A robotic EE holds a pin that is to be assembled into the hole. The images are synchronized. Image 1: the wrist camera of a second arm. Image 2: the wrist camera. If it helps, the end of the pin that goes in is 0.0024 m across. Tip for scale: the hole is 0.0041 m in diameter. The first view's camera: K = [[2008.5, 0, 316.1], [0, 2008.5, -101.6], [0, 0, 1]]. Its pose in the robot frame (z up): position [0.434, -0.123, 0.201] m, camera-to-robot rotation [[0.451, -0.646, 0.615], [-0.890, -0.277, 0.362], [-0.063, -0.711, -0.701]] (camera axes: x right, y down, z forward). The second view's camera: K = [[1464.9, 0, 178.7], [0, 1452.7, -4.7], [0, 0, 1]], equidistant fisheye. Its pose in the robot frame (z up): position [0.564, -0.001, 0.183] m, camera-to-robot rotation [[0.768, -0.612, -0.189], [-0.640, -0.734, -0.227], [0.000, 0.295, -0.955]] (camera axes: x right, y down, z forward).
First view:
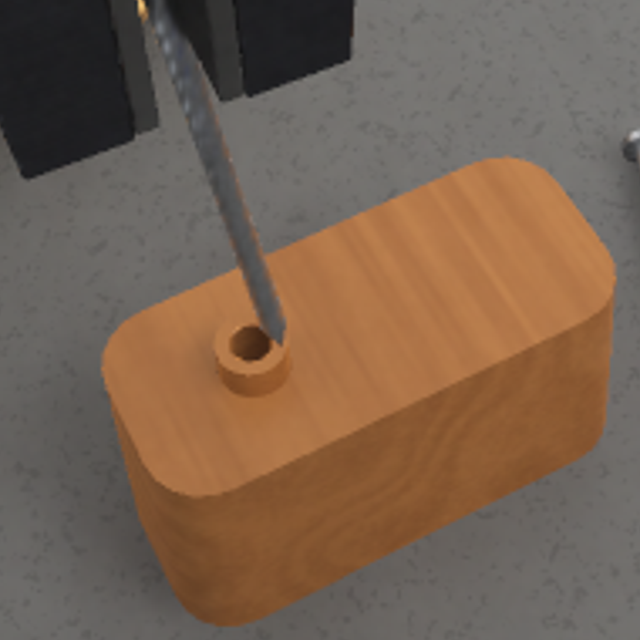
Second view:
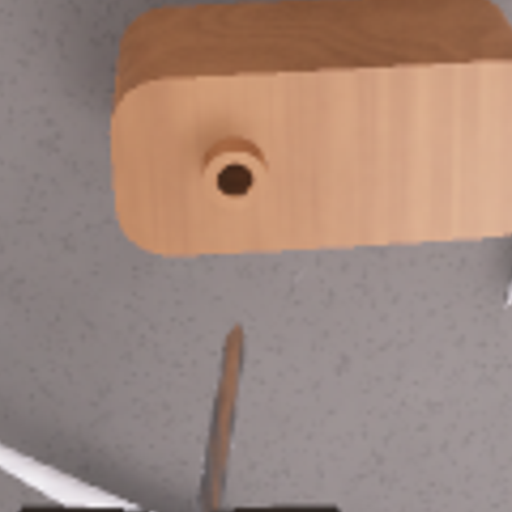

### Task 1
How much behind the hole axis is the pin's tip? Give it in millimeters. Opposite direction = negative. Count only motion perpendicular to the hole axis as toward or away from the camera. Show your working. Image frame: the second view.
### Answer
The second view: leading end at [238, 324], hole at [235, 180]
The first view: leading end at [280, 344], hole at [251, 342]
Let g be the gap along the axis, d the offset away from the second view's camera, and s the offset to the right in the second view
s ≈ -0.9 mm
In the second view it looks 15.6 mm out along the axis: 0.42 g + 0.91 d + 0.01 s = 15.6
In the first view it looks -0.6 mm out along the axis: 0.55 g - 0.79 d + 0.28 s = -0.6
Solving: g = 14.4 mm, d = 10.5 mm
So: 10.5

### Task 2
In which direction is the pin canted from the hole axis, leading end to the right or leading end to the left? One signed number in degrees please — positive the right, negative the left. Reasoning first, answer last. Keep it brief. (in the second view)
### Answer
Leading end at [238, 324]
30 mm back along its center line: [212, 484]
If it were straight, that would be at [250, 488]
The difference has a component of 37.0 px to the left
At about 11.19 px/mm, that's 37.0 / 11.19 = 3.3 mm
Its tail end leans asin(3.3 / 30) = 6° that way, so its leading end points to the right
So: 6

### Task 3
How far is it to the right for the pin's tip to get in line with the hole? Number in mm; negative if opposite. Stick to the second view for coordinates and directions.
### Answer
0.9

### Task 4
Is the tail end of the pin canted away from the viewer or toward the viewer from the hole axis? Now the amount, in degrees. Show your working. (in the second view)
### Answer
Leading end at [238, 324]
30 mm back along its center line: [212, 484]
If it were straight, that would be at [250, 488]
The difference has a component of 5.6 px toward the viewer
At about 8.74 px/mm, that's 5.6 / 8.74 = 0.6 mm
Its tail end leans asin(0.6 / 30) = 1° that way, so its leading end points away from the viewer
So: 1 degree toward
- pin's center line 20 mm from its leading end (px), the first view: [236, 219]
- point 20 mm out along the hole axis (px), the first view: [232, 221]
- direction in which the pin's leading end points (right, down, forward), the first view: [0.17, 0.68, 0.72]
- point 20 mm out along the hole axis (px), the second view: [242, 261]
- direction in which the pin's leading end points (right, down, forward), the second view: [0.11, -0.28, 0.95]
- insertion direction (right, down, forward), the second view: [0.00, -0.30, 0.96]
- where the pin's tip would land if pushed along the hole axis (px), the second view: [233, 262]
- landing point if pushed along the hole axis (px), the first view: [292, 429]

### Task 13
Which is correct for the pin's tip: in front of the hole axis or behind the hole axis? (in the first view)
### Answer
in front

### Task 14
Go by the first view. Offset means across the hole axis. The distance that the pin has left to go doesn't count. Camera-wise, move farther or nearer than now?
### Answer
Farther

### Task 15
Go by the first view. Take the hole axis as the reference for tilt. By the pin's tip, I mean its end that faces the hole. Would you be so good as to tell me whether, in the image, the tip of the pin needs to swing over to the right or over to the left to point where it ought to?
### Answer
It needs to swing 6° over to the left.

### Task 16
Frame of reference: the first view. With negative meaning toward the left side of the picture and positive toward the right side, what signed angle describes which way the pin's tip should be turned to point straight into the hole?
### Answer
-6°
